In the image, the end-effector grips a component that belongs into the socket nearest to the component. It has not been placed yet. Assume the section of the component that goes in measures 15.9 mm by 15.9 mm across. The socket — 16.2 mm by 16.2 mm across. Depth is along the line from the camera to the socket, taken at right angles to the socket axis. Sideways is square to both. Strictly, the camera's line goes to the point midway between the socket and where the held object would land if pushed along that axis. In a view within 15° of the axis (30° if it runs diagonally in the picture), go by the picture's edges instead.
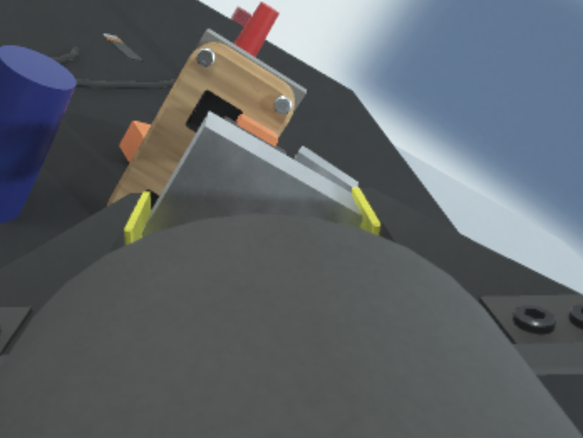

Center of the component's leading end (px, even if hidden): x=248, y=140
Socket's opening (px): x=214, y=119
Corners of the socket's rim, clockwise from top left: x=206, y=90, x=243, y=112, x=221, y=147, x=185, y=125
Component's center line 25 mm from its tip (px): x=249, y=158
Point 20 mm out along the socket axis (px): x=204, y=133
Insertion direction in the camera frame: [0.12, -0.30, 0.95]
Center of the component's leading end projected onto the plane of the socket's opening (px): x=249, y=138
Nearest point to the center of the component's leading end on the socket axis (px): x=212, y=120
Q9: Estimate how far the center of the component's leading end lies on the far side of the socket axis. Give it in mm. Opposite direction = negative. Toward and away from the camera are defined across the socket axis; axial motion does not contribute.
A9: 0
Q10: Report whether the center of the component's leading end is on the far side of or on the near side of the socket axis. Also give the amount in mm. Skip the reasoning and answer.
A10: 0 mm
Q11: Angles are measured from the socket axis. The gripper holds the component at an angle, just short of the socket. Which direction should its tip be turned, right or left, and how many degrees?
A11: Right, 5 degrees
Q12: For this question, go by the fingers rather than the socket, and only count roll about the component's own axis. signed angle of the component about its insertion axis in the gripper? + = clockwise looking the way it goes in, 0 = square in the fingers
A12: +32°
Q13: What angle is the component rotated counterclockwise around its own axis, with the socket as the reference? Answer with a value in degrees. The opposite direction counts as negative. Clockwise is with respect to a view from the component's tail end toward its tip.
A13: 1
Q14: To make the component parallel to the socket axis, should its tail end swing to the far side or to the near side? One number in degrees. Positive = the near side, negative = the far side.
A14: -6
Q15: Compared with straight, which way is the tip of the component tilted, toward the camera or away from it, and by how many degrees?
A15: Away from the camera, 6°
